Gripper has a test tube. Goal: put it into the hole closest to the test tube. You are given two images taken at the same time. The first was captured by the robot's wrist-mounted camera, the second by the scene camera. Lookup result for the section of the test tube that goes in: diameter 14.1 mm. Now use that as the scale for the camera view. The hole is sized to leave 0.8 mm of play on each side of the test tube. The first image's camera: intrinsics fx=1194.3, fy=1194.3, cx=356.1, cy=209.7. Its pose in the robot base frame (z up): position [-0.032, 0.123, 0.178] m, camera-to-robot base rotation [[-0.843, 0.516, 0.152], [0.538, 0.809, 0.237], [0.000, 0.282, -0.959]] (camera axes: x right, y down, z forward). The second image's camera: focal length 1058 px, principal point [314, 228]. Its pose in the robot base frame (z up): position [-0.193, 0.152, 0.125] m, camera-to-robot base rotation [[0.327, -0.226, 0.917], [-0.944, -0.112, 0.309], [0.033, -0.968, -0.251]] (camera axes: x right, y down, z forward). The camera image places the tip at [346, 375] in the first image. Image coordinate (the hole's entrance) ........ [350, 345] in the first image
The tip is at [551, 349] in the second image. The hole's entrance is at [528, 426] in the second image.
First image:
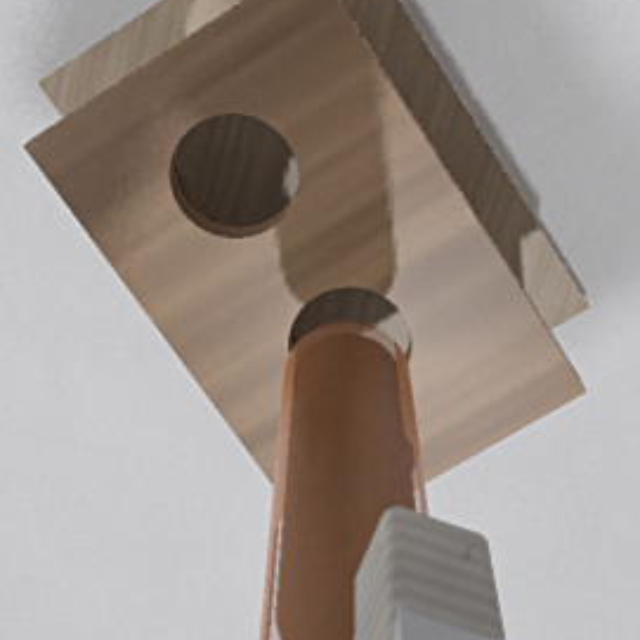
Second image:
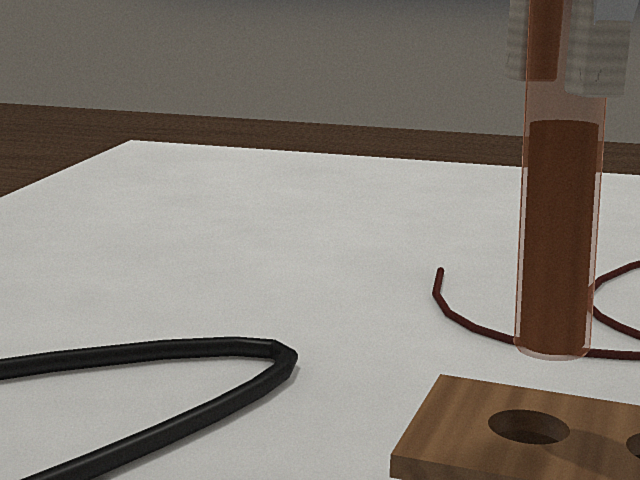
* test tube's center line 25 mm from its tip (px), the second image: [558, 219]
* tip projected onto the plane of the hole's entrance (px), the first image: [347, 319]
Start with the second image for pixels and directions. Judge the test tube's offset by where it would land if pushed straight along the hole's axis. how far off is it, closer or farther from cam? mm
closer, 1.9 mm
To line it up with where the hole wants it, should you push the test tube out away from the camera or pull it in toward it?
Push out
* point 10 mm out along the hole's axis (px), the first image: [349, 378]
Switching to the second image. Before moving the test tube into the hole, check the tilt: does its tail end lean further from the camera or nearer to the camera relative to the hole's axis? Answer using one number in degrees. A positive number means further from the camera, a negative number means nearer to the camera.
0.3
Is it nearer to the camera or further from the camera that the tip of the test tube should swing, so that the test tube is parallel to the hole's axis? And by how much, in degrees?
0.3° further
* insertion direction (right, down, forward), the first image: [0.00, -0.28, 0.96]
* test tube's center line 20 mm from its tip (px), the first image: [348, 468]
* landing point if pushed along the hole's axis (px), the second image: [543, 432]
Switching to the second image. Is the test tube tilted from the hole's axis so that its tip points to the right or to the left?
right
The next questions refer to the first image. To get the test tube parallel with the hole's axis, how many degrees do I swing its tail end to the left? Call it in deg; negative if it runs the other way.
1.0
